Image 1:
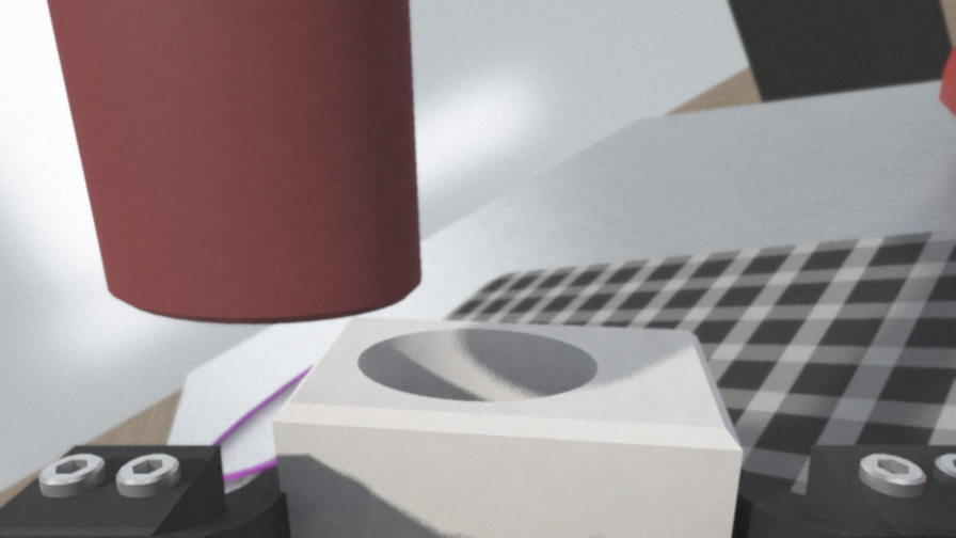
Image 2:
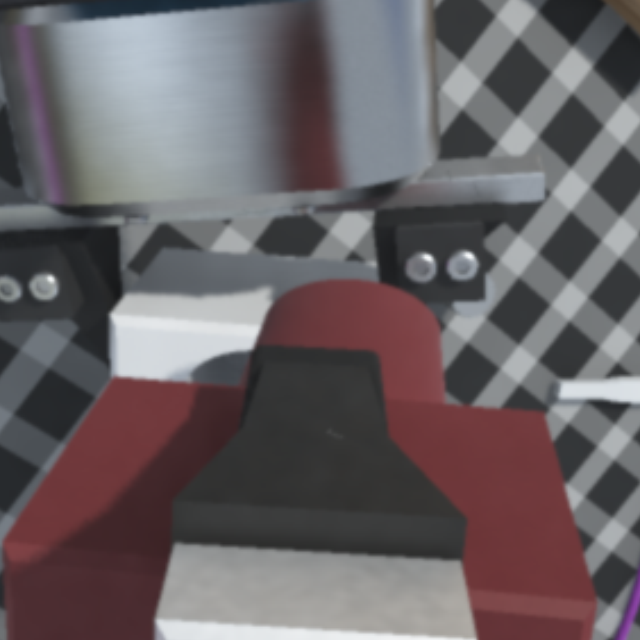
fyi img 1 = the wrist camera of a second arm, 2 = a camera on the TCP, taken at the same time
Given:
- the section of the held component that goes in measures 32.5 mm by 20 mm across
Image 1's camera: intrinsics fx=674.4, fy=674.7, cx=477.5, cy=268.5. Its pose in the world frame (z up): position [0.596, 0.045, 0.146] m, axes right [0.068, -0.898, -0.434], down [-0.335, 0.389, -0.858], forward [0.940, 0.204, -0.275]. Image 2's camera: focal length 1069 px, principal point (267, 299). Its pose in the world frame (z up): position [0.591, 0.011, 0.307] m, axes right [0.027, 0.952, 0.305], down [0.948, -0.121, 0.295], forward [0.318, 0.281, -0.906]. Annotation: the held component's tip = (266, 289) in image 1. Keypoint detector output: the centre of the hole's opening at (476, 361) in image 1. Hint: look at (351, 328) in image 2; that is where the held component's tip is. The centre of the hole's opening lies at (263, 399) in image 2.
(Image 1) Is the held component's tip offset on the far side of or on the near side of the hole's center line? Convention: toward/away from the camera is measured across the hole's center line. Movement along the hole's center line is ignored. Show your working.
Image 1: tip at (266, 289), hole at (476, 361)
Image 2: tip at (351, 328), hole at (263, 399)
Let g be the gap along the axis, d the offset away from image 1's camera, and s the offset to the right in image 1
s ≈ -24.4 mm
In image 1 it looks 7.7 mm out along the axis: 0.89 g + 0.46 d + 0.06 s = 7.7
In image 2 it looks -17.3 mm out along the axis: 0.42 g + 0.78 d + 0.46 s = -17.3
Solving: g = 19.8 mm, d = -18.5 mm
So: Near side
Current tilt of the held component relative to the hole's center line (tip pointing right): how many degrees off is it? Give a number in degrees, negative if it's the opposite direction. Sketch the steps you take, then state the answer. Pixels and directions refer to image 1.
Tip at (266, 289)
20 mm back along its center line: (241, 89)
If it were straight, that would be at (241, 89)
The difference has a component of 0.0 px left
At about 11.1 px/mm, that's 0.0 / 11.1 = 0.0 mm
Its back end leans asin(0.0 / 20) = 0° that way
So: 0
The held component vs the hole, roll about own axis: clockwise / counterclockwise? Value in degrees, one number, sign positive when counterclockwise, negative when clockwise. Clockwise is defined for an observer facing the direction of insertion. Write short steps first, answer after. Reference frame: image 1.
Across its tip, its midline runs from (134, 284) to (407, 294)
Matched to the hole, that would run from (134, 284) to (407, 294)
So it's rolled about 0°
So: 0
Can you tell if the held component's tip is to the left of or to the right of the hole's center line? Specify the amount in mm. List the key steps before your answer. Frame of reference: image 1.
Tip at (266, 289), hole at (476, 361)
Gap along the axis ≈ 20.1 mm
Pushed straight in, it lands at (288, 454)
Its miss has a component of 191.0 px left
Scale that way ≈ 7.84 px/mm
Offset = 191.0 / 7.84 = 24.4 mm
So: 24.4 mm left
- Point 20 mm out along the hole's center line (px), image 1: (473, 227)
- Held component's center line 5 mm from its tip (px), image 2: (350, 338)
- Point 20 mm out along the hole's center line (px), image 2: (250, 440)
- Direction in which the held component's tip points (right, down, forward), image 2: [0.13, -0.32, 0.94]
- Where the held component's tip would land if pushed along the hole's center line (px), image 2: (356, 294)
